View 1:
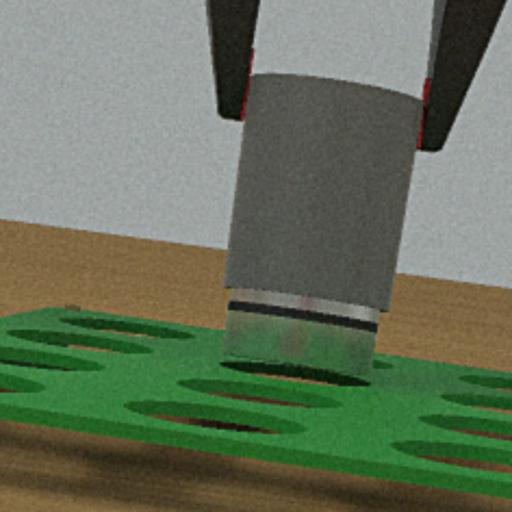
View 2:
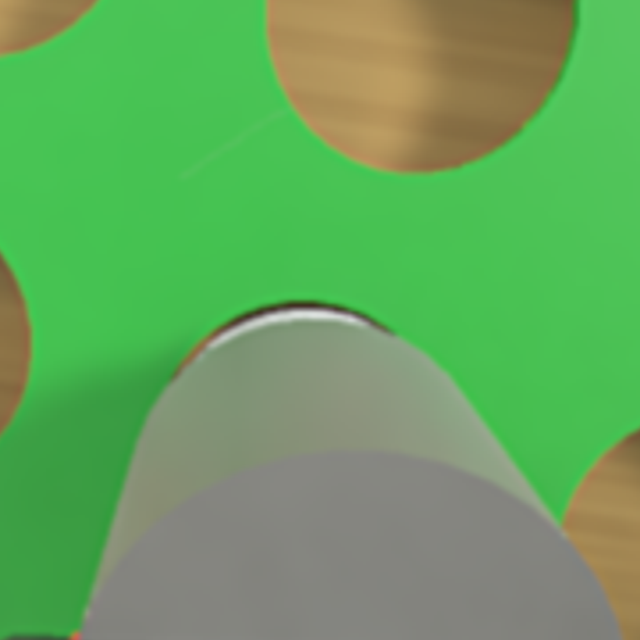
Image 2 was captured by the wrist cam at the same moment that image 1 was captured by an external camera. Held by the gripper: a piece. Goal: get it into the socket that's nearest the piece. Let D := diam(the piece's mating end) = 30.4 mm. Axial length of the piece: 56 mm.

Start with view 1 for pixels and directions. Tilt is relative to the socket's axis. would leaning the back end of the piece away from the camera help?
no
